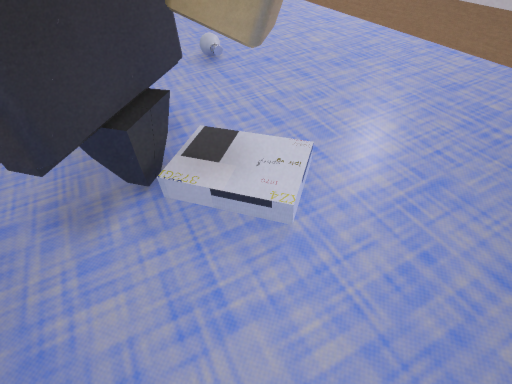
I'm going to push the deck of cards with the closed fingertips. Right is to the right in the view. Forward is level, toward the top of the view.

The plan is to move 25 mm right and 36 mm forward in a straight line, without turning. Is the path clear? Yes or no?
No
